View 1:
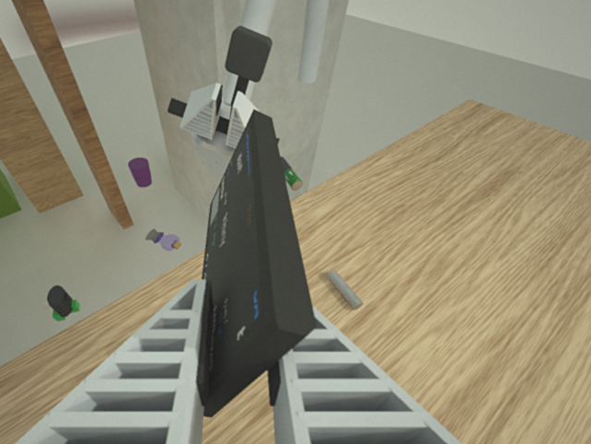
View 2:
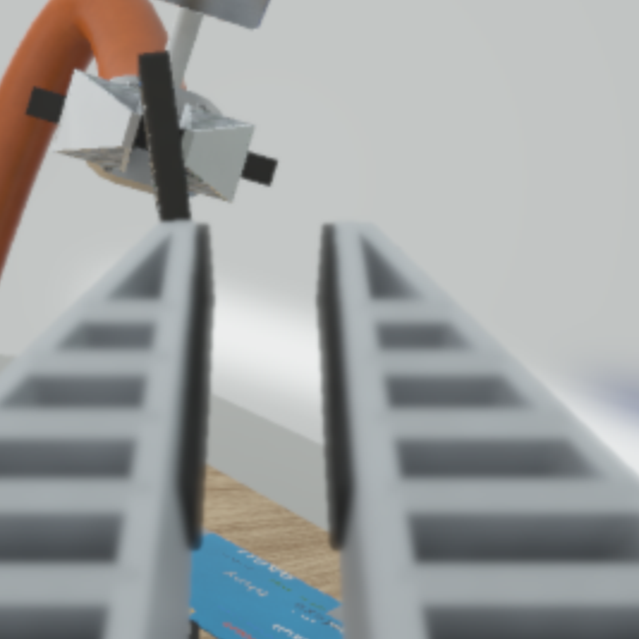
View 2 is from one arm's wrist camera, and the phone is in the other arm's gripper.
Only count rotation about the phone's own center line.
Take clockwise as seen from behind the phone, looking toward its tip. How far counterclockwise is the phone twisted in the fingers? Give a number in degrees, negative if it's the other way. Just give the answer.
-24

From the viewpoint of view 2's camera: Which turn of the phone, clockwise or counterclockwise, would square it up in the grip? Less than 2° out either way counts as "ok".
clockwise

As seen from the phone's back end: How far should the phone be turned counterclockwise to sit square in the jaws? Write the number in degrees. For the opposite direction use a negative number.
24

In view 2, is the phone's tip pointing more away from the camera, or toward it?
toward
